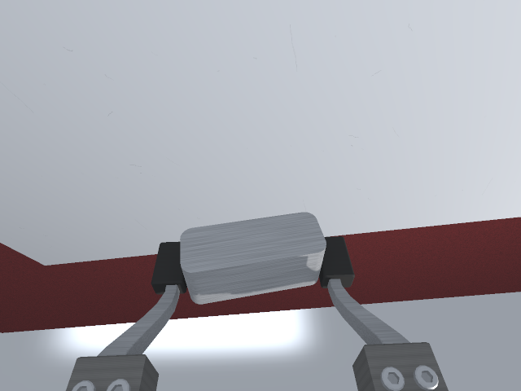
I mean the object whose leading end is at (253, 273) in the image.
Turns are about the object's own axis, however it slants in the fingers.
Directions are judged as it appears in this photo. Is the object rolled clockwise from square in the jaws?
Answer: no

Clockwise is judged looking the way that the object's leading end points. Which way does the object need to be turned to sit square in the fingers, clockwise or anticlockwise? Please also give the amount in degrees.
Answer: clockwise, 8°
